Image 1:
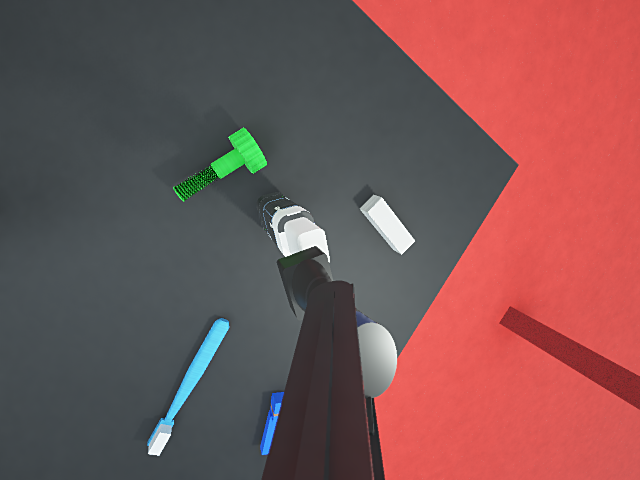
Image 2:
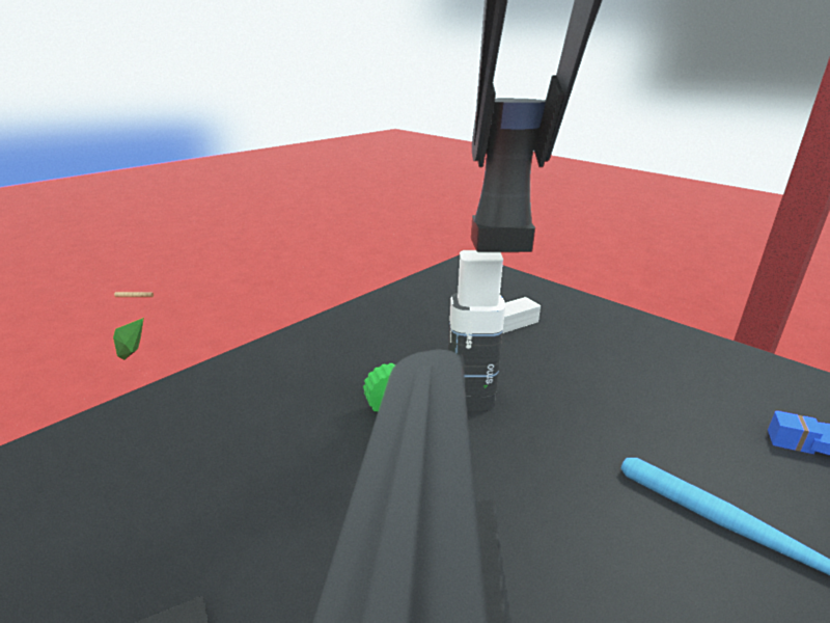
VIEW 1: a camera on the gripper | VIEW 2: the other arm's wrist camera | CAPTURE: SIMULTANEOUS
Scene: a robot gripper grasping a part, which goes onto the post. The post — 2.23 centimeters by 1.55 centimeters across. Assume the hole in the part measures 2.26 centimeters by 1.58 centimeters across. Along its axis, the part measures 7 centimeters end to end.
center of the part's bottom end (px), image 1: (303, 277)
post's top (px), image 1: (314, 250)
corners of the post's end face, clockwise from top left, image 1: (295, 235), (323, 226), (330, 264), (304, 273)
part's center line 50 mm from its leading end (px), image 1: (345, 329)
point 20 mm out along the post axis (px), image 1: (327, 263)
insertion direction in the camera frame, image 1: [-0.35, -0.29, 0.89]
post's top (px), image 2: (481, 255)
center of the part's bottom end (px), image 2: (500, 245)
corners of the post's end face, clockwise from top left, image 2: (459, 250), (499, 250), (504, 261), (462, 261)
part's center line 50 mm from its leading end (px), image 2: (510, 145)
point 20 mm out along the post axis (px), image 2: (484, 220)
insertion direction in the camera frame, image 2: [-0.02, 0.89, 0.46]
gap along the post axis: 10.4 mm
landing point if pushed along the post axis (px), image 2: (498, 263)
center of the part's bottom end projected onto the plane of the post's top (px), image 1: (297, 269)
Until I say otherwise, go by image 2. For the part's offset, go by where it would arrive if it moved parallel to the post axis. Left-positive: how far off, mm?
-9.6 mm
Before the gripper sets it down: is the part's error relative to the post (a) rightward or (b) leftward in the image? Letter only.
a
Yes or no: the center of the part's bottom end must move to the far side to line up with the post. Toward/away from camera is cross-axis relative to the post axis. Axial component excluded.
yes
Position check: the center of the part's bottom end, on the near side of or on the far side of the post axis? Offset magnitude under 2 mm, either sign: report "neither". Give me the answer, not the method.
near side
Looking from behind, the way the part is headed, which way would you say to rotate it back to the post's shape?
Clockwise.
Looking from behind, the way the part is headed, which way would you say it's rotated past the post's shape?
Counterclockwise.
